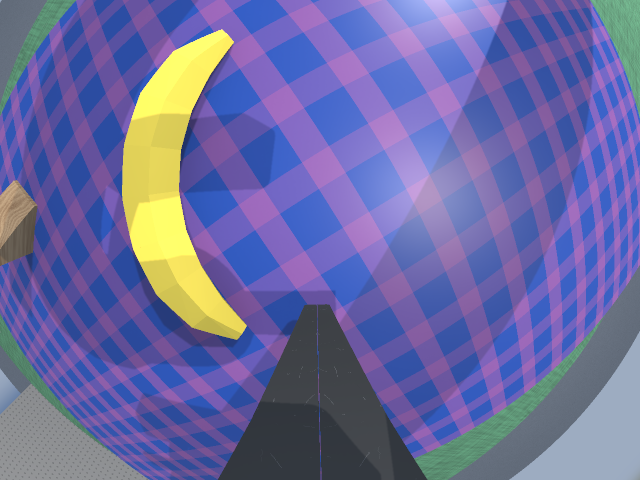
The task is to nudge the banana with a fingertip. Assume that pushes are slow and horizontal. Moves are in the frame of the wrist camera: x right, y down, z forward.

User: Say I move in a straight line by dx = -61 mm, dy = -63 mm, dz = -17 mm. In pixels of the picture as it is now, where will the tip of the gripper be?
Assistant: [159, 147]

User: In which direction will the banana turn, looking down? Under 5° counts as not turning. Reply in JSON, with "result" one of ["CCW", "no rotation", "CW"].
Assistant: {"result": "CCW"}
